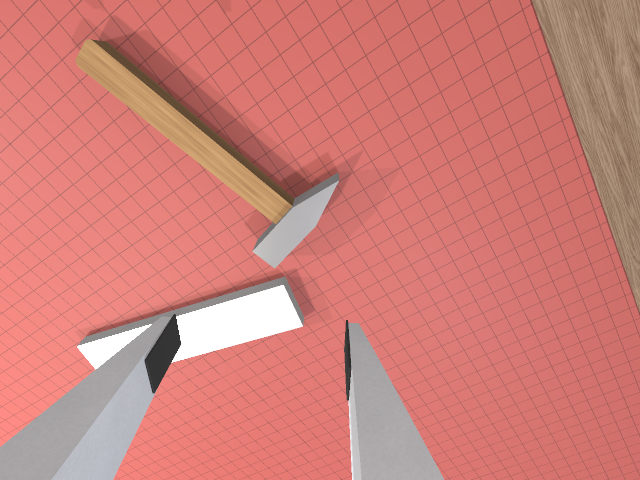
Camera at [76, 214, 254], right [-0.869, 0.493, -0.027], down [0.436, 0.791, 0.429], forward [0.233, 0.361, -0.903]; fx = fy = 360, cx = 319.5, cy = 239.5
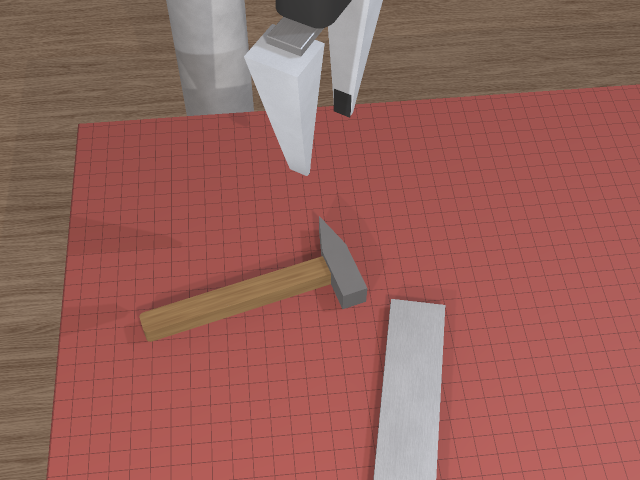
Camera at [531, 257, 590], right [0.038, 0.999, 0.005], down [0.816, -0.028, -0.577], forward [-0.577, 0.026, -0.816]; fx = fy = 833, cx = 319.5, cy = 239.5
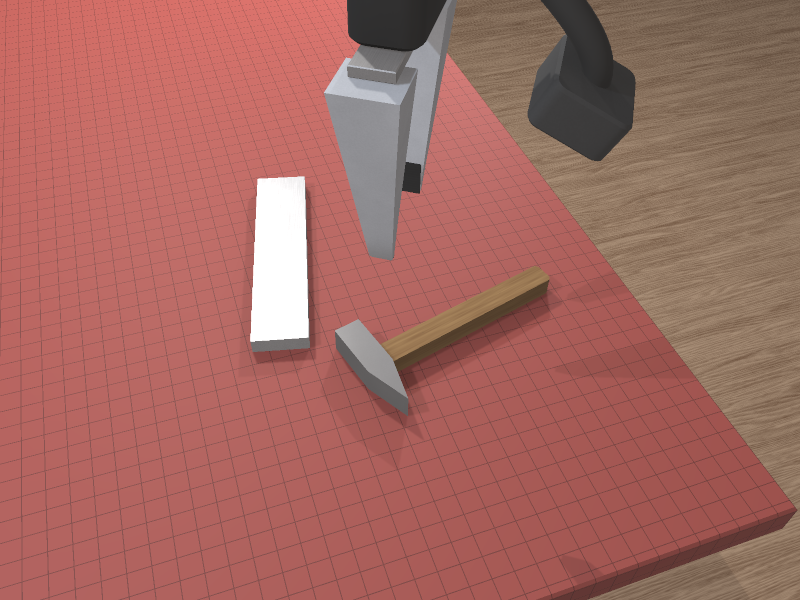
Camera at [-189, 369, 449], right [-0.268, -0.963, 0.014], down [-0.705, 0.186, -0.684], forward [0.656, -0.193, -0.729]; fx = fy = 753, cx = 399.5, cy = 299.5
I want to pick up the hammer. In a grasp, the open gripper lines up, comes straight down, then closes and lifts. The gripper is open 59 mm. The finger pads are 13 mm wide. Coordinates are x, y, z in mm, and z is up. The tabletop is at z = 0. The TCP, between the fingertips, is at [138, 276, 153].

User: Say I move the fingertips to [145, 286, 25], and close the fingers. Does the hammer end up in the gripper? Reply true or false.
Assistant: false

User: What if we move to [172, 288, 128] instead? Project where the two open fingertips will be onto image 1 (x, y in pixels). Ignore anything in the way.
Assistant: [160, 340] and [290, 344]

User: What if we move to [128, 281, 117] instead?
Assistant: [236, 275] and [369, 280]

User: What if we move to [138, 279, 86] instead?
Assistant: [231, 250] and [343, 253]

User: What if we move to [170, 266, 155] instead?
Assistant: [91, 347] and [253, 352]

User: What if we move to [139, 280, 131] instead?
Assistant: [204, 302] and [346, 307]

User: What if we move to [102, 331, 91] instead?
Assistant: [339, 300] and [448, 303]

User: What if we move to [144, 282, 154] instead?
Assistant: [178, 349] and [340, 354]
